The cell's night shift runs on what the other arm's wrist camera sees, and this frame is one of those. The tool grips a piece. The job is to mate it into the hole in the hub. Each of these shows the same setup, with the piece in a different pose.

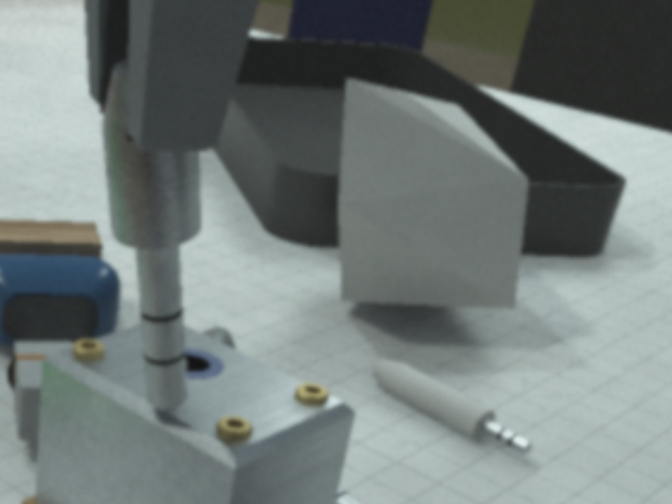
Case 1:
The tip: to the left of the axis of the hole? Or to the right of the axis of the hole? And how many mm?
Left, 3 mm
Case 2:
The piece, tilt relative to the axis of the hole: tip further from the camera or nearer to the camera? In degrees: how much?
Further, 8°
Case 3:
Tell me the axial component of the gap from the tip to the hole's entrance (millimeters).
1 mm

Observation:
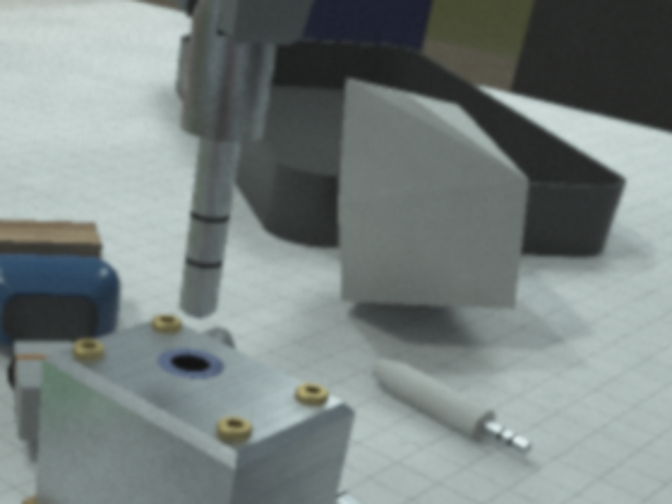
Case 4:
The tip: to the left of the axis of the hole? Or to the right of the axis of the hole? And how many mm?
0 mm
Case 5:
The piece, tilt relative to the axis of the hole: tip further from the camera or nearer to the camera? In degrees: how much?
0°
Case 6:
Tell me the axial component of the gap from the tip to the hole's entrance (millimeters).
9 mm

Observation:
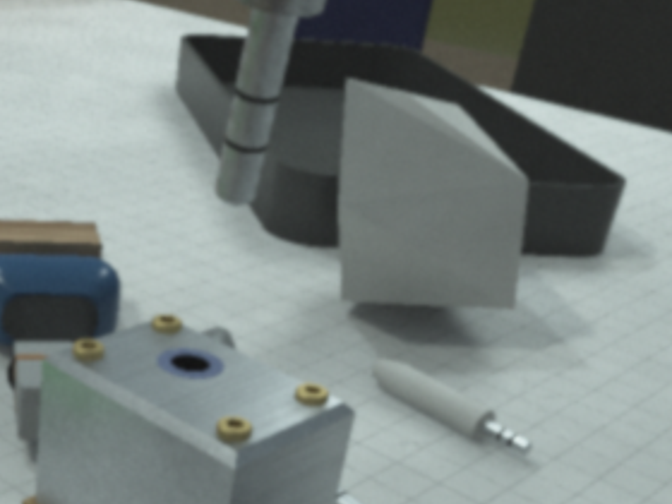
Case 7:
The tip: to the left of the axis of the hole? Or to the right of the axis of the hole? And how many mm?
Right, 3 mm
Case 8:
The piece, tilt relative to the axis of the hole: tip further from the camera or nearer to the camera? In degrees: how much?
Further, 9°
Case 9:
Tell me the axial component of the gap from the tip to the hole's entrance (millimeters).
29 mm

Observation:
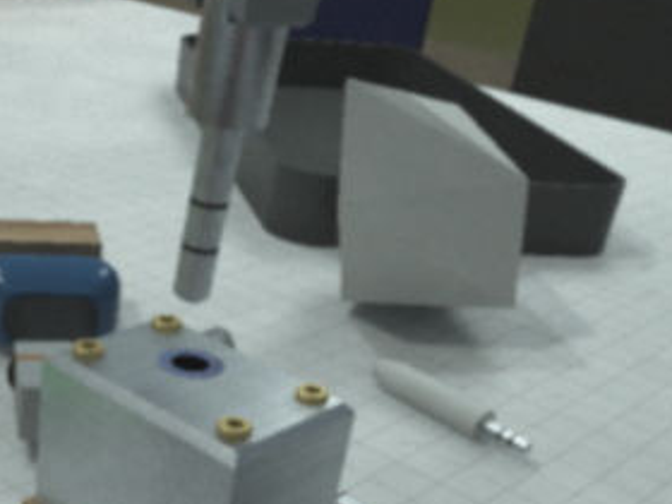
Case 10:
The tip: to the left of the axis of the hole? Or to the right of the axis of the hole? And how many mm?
Left, 1 mm
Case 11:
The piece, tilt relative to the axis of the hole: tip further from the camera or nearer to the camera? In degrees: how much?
Further, 2°
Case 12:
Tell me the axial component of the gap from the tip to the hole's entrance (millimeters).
11 mm

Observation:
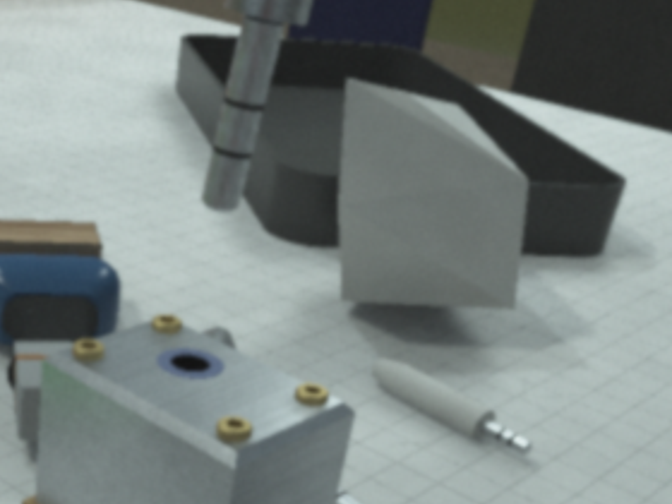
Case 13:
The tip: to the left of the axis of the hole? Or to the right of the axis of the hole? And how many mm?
Right, 1 mm
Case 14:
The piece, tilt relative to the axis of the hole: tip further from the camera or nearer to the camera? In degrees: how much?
Nearer, 3°
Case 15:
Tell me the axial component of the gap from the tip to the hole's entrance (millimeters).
25 mm

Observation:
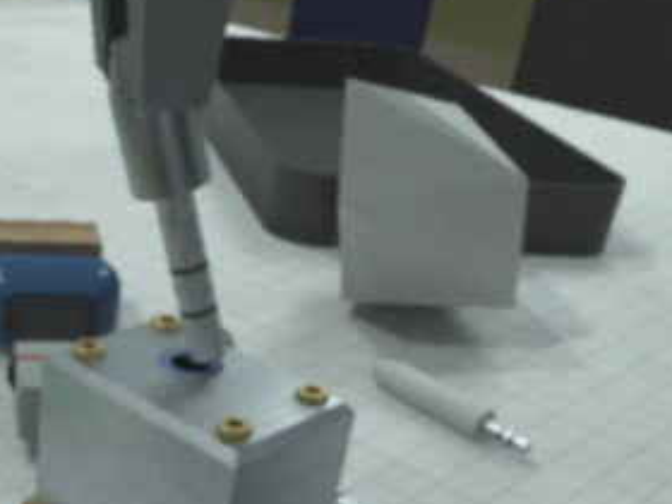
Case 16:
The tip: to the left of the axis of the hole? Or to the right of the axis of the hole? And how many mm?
Right, 3 mm
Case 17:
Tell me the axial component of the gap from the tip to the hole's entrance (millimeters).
2 mm
